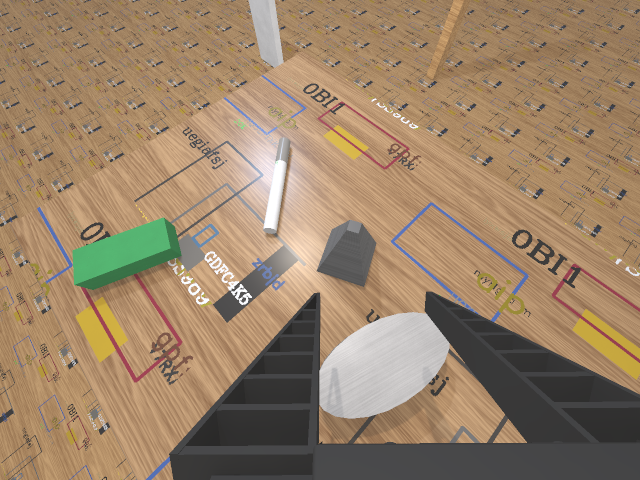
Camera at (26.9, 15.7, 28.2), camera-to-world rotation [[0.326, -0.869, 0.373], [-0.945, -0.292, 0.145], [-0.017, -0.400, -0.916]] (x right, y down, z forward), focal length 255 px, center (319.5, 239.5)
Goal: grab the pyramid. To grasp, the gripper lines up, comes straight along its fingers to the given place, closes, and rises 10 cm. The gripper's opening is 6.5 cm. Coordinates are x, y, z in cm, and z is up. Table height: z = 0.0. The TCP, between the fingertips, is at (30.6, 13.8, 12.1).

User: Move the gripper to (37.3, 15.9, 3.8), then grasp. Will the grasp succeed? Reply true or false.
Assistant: true

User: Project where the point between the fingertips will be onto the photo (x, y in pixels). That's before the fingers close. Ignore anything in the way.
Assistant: (355, 247)

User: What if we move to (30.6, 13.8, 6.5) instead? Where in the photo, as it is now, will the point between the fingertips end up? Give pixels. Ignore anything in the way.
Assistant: (361, 313)

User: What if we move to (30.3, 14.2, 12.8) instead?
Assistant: (367, 303)

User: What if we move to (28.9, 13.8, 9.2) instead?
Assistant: (359, 332)

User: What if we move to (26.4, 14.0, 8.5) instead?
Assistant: (345, 369)

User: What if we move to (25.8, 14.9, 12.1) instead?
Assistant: (332, 377)

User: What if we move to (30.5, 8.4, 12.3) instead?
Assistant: (464, 333)

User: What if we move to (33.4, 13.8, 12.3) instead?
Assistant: (383, 259)
